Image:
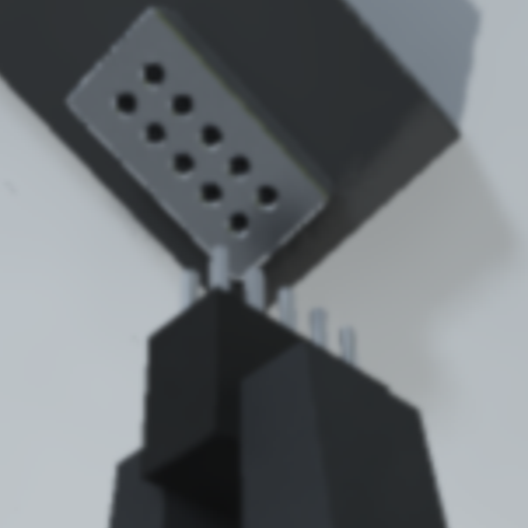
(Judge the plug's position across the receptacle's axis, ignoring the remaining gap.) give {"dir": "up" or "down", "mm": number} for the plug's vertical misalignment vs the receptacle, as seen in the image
{"dir": "down", "mm": 15.8}

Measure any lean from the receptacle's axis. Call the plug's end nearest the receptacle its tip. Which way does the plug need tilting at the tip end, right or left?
Right

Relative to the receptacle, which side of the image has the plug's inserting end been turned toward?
Left

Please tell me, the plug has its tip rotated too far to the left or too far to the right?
Too far to the left.

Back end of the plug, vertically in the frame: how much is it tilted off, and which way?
33°, down

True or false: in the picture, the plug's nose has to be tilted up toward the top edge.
False

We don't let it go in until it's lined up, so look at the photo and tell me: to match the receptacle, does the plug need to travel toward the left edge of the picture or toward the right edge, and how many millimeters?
Toward the left edge, 11.6 mm

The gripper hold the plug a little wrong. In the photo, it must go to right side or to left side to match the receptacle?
Left side

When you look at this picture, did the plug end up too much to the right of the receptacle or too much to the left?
right
